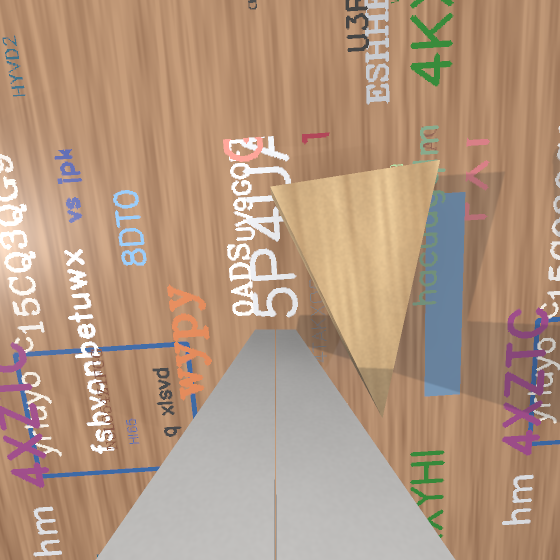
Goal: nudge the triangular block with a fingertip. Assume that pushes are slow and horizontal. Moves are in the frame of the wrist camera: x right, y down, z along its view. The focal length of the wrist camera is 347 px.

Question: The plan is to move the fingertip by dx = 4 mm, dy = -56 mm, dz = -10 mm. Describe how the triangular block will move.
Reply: It slides, and turns clockwise by about 25° (seen from above).

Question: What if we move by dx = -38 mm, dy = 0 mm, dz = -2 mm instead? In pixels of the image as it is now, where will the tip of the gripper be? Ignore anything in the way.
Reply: (141, 342)

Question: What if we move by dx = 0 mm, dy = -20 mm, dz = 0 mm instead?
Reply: (275, 272)
